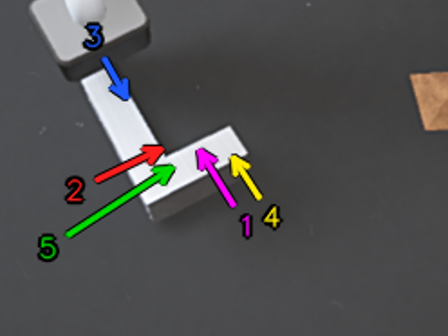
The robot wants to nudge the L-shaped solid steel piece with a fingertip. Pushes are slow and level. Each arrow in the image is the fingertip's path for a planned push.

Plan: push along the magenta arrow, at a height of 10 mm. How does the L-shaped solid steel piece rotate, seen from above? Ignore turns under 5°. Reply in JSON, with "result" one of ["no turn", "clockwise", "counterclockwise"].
{"result": "counterclockwise"}
